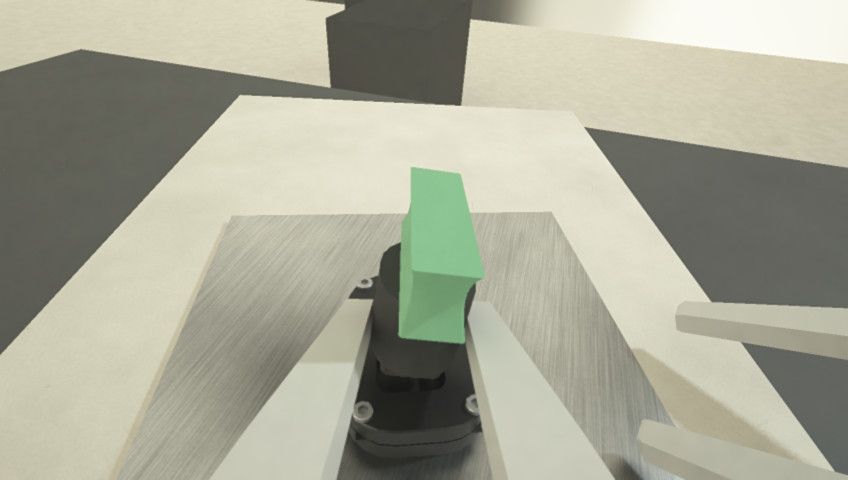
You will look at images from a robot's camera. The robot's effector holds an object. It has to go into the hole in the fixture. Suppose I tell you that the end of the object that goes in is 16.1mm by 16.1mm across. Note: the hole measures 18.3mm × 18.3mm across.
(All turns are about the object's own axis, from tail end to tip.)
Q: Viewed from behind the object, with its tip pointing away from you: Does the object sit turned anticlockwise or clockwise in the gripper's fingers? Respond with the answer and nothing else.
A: Anticlockwise
